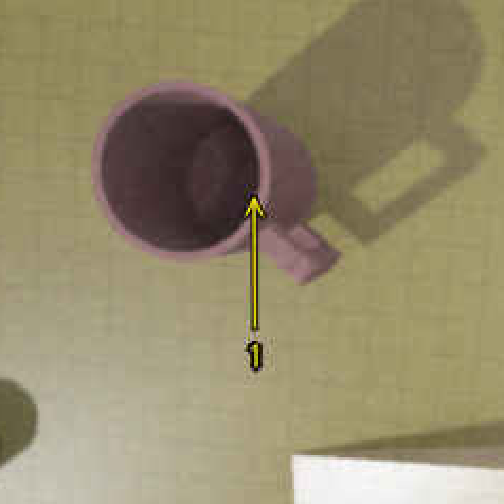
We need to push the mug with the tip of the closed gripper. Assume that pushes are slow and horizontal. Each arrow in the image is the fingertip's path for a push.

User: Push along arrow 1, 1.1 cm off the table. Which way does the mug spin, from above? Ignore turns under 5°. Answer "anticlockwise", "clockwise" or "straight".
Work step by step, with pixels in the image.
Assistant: The push goes from (255, 328) to (254, 198).
In the image, it goes mostly up.
The center of mass is at (235, 188). Projected to the push's height, it's at (254, 190).
The push's line passes through the center of mass.
Pushing up, through the center of mass, slides it with almost no turn.
Answer: straight
